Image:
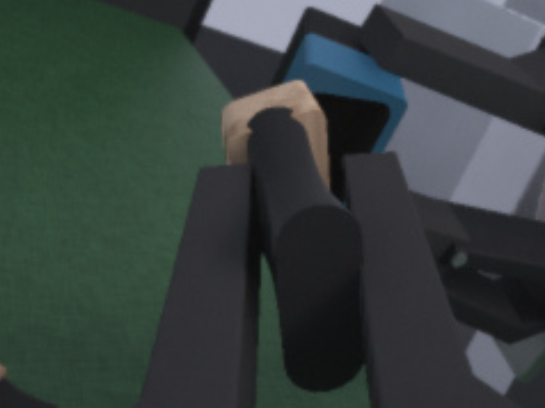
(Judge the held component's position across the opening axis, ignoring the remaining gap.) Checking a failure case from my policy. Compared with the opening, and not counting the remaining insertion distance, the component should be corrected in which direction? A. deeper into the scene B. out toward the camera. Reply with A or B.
A
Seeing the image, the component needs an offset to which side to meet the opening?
The right
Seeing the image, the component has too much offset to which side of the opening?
The left
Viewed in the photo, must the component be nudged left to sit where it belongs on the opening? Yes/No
No
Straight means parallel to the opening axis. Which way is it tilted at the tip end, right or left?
left
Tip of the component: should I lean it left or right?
Right.
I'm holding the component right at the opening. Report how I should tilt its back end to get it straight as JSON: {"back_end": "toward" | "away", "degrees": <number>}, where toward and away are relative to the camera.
{"back_end": "away", "degrees": 8}
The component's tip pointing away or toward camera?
away
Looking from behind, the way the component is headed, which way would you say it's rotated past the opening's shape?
Counterclockwise.
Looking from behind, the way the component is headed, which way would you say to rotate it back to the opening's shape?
Clockwise.
